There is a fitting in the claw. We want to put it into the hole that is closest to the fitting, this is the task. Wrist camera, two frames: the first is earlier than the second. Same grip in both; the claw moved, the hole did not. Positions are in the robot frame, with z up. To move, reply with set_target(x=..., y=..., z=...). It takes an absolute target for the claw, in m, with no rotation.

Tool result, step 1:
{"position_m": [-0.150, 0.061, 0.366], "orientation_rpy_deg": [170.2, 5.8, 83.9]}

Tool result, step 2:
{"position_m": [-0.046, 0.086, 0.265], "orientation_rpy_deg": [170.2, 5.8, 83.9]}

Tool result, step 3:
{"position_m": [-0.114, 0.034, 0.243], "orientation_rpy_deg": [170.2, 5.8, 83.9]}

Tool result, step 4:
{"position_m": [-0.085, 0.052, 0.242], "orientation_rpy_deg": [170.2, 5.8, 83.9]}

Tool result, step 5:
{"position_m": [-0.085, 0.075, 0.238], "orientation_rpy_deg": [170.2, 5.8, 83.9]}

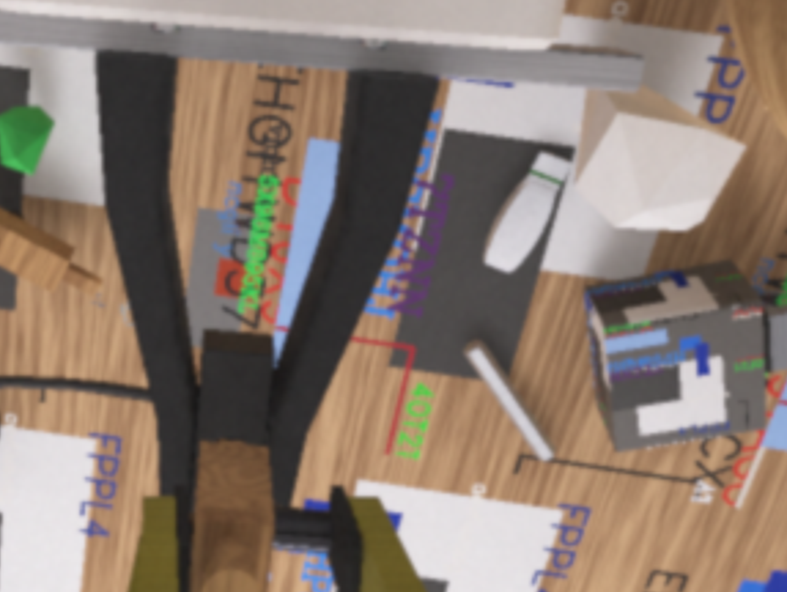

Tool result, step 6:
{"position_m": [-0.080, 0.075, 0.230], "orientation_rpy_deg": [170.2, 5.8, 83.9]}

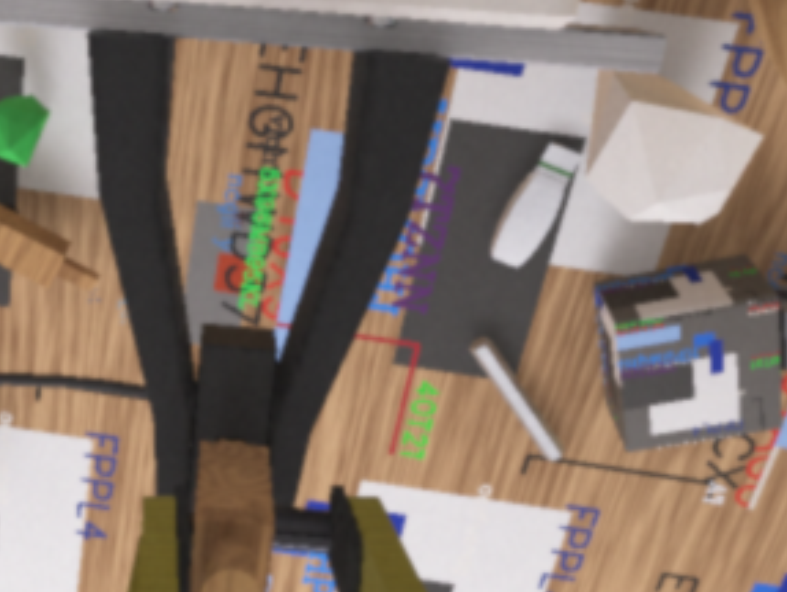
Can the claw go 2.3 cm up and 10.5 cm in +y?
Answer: set_target(x=-0.080, y=0.180, z=0.253)
